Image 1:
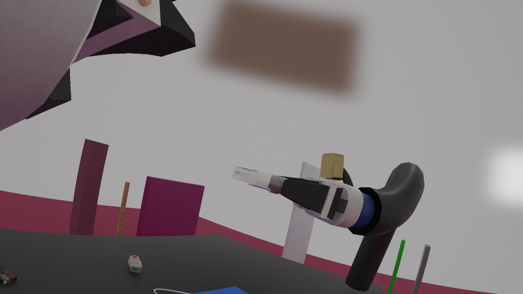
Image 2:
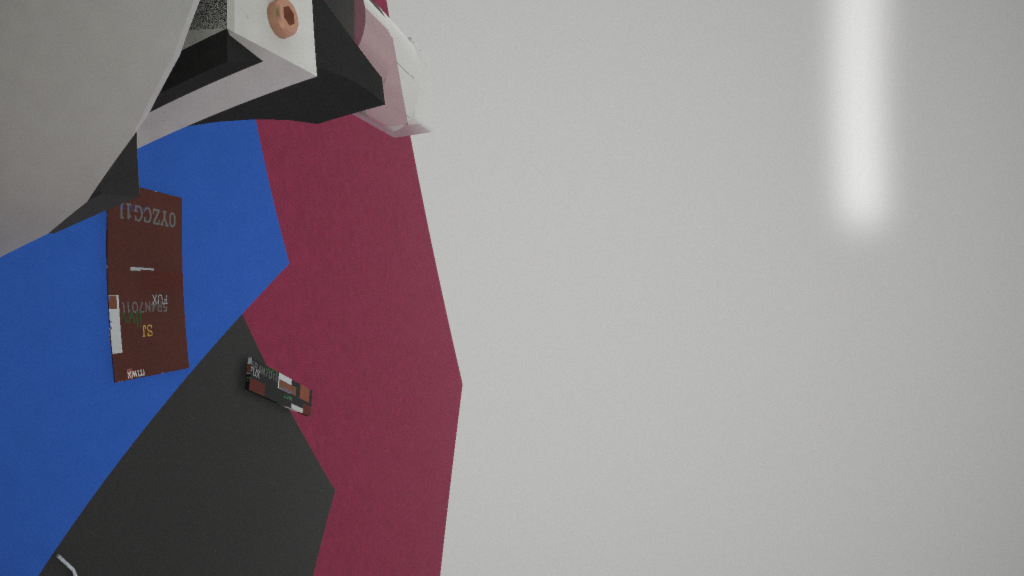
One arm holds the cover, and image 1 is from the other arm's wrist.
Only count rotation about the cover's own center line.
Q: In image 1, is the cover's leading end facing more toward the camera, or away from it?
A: toward

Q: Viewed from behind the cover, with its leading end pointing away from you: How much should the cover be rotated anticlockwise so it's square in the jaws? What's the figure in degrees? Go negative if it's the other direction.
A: +4

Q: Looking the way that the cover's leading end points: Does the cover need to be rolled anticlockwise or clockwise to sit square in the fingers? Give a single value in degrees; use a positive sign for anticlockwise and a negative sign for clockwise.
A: +4
